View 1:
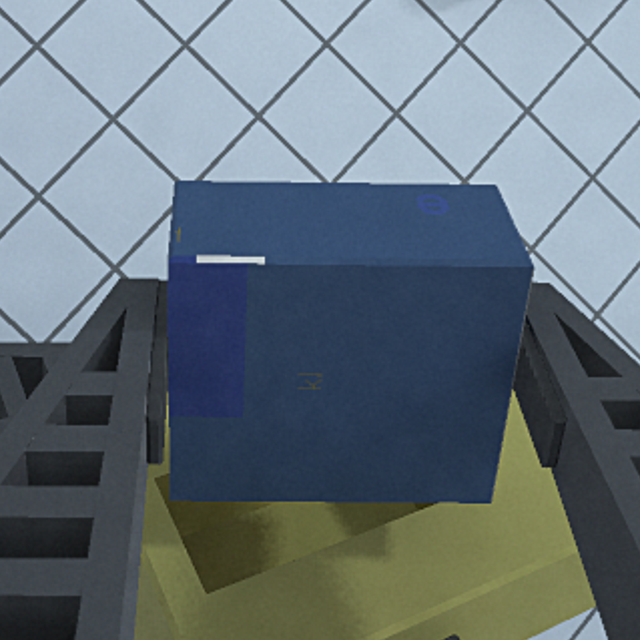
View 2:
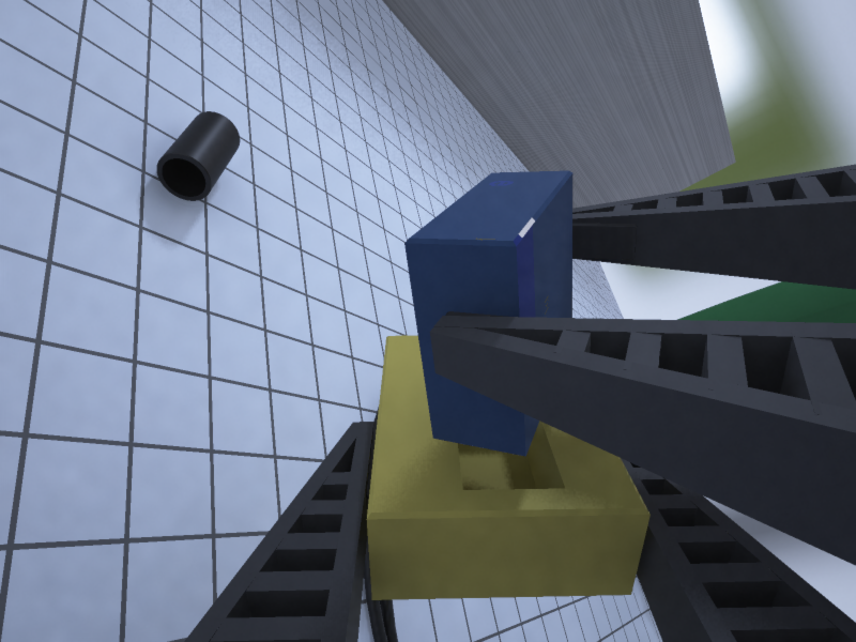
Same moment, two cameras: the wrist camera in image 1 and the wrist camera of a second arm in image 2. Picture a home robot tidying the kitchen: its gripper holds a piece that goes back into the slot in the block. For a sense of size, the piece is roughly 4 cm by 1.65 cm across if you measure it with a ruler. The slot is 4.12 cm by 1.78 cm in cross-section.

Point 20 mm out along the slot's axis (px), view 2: (503, 332)

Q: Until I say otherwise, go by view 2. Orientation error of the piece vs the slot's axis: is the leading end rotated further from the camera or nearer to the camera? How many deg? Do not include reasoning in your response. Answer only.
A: Further, 3°

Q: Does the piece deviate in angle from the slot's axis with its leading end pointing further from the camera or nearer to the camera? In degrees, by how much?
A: Further, 3°

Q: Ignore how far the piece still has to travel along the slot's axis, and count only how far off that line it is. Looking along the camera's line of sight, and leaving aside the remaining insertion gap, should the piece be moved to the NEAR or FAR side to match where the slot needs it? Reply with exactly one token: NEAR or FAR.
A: FAR
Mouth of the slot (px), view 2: (497, 418)
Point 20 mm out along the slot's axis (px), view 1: (338, 383)
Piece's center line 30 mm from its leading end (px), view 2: (502, 239)
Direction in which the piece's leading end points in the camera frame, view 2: [0.12, 0.88, 0.46]
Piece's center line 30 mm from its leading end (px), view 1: (339, 267)
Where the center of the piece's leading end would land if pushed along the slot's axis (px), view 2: (507, 421)
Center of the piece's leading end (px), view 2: (510, 383)
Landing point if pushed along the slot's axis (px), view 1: (315, 498)

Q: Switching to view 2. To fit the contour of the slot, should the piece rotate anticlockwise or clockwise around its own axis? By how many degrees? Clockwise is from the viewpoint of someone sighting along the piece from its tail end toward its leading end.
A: Anticlockwise, 25°

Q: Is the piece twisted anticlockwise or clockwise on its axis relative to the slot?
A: Clockwise
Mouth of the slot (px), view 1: (316, 483)

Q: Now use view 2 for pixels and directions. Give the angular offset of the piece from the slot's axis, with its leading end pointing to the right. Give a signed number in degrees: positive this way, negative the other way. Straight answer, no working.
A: 6

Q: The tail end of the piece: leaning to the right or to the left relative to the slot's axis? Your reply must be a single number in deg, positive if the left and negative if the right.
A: 6
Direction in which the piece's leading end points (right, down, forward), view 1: [-0.02, 0.90, 0.43]
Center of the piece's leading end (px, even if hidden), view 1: (324, 453)
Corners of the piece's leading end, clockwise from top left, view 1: (179, 409), (459, 412), (485, 502), (174, 500)

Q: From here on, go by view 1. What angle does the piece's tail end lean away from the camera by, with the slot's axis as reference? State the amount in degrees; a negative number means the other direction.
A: 4

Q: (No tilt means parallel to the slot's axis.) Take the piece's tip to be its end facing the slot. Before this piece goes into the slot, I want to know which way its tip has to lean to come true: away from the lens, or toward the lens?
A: Away from the lens
